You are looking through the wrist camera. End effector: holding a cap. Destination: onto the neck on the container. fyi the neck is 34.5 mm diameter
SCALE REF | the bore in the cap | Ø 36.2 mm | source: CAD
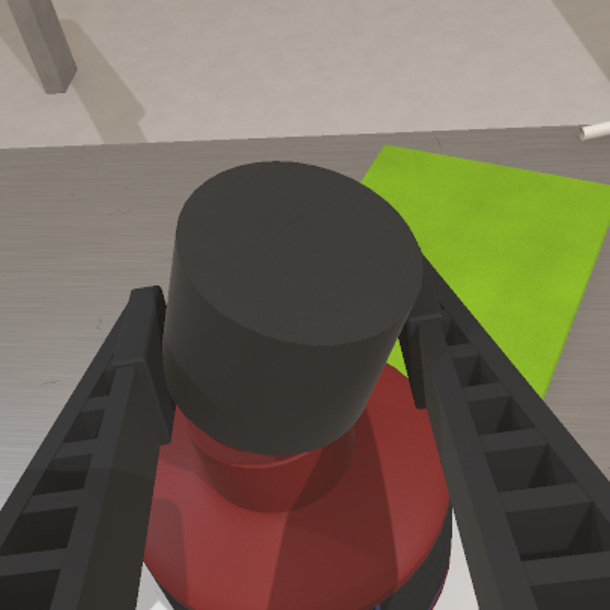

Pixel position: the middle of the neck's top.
(262, 393)
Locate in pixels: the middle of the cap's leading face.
(267, 363)
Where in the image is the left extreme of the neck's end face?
(185, 415)
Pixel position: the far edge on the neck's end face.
(246, 335)
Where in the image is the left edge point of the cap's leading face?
(162, 373)
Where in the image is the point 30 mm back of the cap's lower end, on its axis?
(299, 253)
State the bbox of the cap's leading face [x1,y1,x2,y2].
[161, 283, 369, 456]
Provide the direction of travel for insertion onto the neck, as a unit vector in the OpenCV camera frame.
[0.17, 0.65, 0.74]
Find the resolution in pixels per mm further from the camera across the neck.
3.9
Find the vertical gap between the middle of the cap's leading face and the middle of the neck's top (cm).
1.58 cm
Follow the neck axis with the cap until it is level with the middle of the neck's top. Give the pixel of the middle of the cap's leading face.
(280, 411)
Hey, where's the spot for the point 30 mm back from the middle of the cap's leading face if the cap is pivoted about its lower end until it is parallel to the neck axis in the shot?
(236, 248)
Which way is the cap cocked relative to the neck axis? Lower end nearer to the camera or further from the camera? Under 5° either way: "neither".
further
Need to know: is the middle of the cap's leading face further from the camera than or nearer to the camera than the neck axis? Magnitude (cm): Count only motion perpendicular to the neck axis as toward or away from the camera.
nearer, 0.55 cm
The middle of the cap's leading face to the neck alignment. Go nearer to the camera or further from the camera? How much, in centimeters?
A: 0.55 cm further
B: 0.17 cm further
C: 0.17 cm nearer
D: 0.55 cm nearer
A
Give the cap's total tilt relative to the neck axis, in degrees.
19°
